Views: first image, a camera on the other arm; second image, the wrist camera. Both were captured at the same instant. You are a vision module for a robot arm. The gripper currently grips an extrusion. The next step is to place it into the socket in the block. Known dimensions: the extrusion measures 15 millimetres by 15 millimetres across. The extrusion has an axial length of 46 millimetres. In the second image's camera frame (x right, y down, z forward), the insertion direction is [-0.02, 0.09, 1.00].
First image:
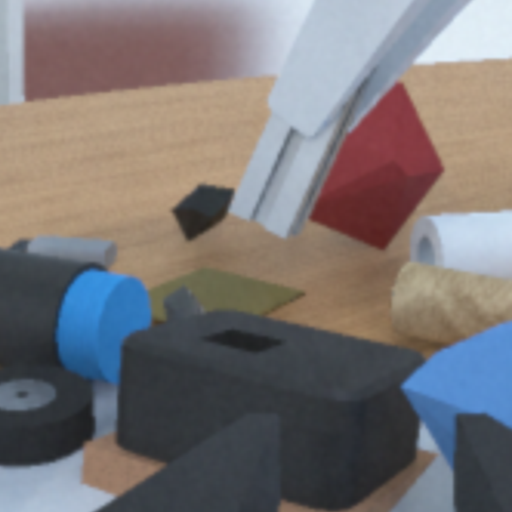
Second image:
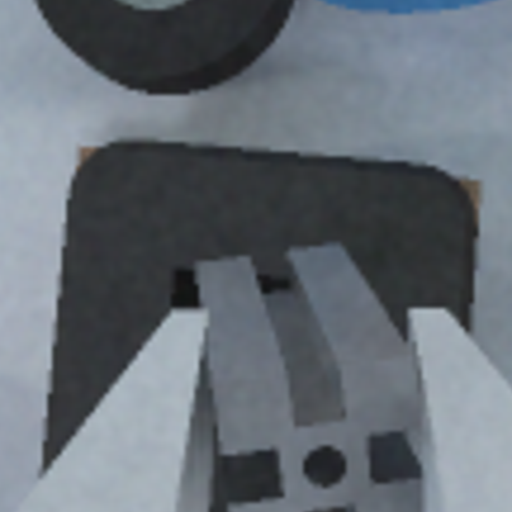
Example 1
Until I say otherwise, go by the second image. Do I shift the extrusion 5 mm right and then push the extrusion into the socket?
Not yet. That move goes the wrong way. Tilt the extrusion's rear end 5° left and 17° up in the image, pivoting on its tip. Roll it 12° clockwise, as seen from its rear end. Shift the extrusion 5 mm left. Then slide it straight in.

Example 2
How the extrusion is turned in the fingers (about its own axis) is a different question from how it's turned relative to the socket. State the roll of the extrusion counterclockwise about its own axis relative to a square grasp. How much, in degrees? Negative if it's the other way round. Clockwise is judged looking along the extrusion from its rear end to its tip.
6
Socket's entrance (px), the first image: (243, 340)
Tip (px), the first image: (265, 223)
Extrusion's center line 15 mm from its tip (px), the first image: (290, 165)
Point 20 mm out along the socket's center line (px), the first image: (251, 258)
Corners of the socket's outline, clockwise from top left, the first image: (197, 339), (232, 328), (288, 341), (255, 353)
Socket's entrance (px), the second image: (233, 338)
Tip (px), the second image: (276, 323)
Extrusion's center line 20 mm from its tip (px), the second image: (293, 373)
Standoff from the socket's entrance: 28 mm
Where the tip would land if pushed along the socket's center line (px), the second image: (277, 339)
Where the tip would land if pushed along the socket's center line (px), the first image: (253, 336)

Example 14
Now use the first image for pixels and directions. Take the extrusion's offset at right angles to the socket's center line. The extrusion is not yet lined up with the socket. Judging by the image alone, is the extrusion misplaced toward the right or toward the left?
Toward the right

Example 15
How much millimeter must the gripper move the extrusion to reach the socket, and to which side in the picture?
2 mm to the left
